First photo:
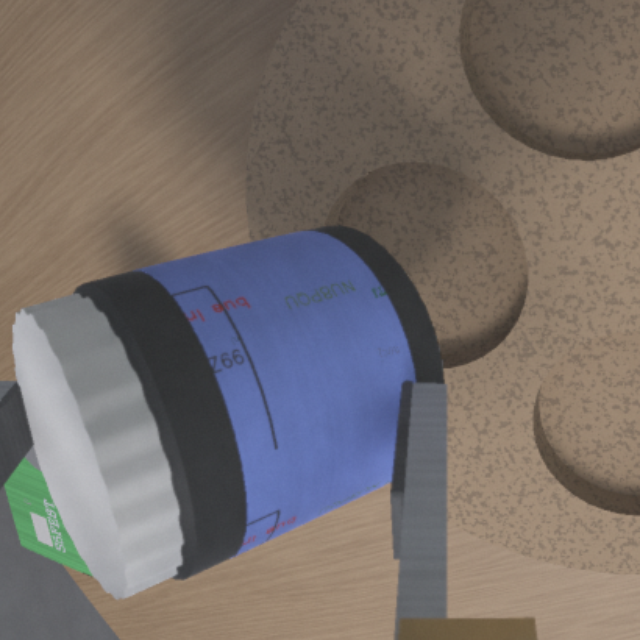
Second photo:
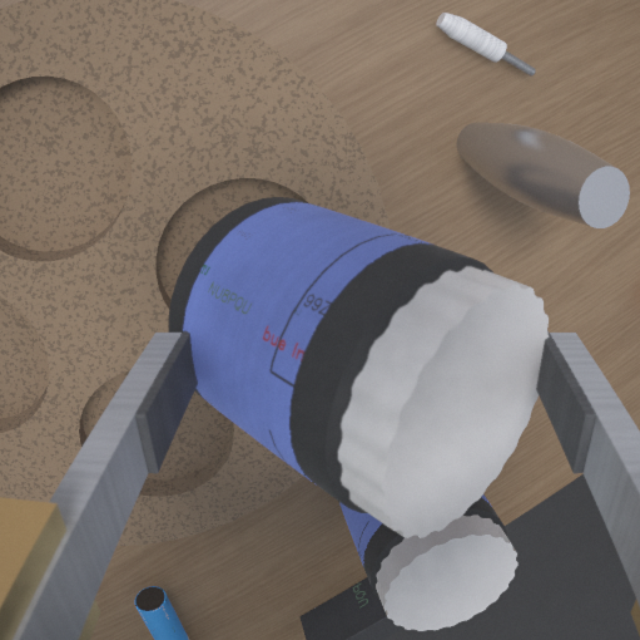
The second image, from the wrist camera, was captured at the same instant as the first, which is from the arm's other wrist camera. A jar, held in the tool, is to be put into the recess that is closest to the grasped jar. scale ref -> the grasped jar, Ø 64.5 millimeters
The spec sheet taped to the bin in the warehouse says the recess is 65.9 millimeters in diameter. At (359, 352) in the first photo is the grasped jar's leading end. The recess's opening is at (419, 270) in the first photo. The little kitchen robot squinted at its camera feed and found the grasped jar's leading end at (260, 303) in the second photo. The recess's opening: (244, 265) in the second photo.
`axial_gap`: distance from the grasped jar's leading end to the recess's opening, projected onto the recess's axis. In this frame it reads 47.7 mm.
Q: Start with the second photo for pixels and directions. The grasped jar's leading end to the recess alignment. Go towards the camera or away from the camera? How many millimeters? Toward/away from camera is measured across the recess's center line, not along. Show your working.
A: The second photo: leading end at (260, 303), recess at (244, 265)
The first photo: leading end at (359, 352), recess at (419, 270)
Let g be the gap along the axis, d the offset away from the second photo's camera, and s the offset to the right in the second photo
s ≈ 1.3 mm
In the second photo it looks 11.9 mm out along the axis: 0.35 g + 0.94 d - 0.01 s = 11.9
In the first photo it looks 25.0 mm out along the axis: 0.44 g - 0.55 d + 0.71 s = 25.0
Solving: g = 48.2 mm, d = -5.3 mm
Answer: Away, 5.3 mm

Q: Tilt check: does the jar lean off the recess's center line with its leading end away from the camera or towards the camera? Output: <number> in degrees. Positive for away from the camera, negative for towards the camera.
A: -9

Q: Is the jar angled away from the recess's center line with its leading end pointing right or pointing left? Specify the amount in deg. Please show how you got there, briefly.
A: Leading end at (260, 303)
50 mm back along its center line: (384, 369)
If it were straight, that would be at (288, 391)
The difference has a component of 102.0 px right
At about 4.27 px/mm, that's 102.0 / 4.27 = 23.9 mm
Its back end leans asin(23.9 / 50) = 29° that way, so its leading end points left
Answer: Left, 29°
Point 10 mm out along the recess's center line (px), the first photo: (409, 281)
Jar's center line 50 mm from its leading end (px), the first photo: (179, 415)
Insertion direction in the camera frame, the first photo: [0.25, -0.44, 0.86]
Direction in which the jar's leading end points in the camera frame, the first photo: [0.70, -0.28, 0.66]
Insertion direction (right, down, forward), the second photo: [-0.27, -0.44, 0.85]
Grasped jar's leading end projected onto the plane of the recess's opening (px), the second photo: (244, 251)
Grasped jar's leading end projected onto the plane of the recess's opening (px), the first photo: (419, 286)

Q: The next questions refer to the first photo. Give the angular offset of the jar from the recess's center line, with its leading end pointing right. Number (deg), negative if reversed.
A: 30
